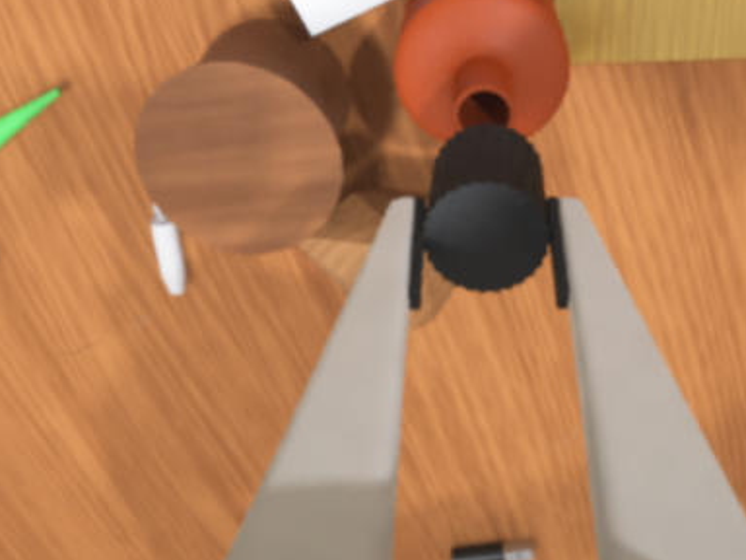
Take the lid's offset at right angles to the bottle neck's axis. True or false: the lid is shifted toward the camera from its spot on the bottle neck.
True

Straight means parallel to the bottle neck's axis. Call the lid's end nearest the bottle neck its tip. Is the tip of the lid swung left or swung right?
It's swung right.

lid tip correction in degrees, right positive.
-2

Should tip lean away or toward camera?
toward
